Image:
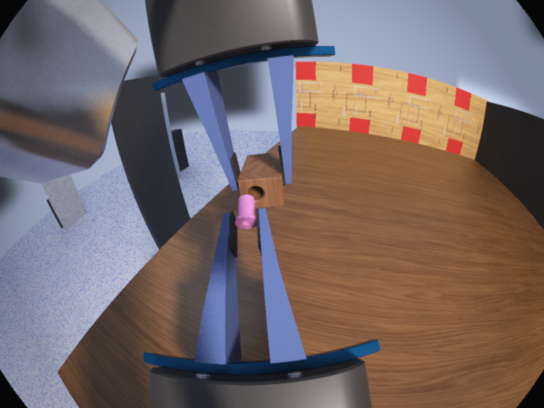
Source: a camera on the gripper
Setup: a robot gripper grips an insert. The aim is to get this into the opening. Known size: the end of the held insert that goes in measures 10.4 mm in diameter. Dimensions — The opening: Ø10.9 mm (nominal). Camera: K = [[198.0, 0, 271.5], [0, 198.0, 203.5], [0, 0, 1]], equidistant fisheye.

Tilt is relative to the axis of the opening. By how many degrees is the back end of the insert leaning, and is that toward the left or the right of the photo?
9°, toward the right.
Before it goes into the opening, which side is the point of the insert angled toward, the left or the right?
It's angled toward the left.
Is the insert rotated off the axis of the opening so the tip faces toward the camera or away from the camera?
Toward
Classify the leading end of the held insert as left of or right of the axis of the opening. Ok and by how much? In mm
5.4 mm left
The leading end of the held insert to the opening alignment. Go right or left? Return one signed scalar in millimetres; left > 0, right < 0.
-5.4
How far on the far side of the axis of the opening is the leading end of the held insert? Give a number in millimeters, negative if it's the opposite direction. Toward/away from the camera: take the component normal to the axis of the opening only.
1.6
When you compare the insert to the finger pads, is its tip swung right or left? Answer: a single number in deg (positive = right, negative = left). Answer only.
2
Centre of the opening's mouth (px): (255, 194)
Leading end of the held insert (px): (246, 199)
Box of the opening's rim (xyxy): [247, 186, 263, 200]
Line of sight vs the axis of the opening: 29°
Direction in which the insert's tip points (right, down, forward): [-0.08, -0.81, 0.58]
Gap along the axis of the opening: 6.8 mm
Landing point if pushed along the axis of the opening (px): (247, 194)
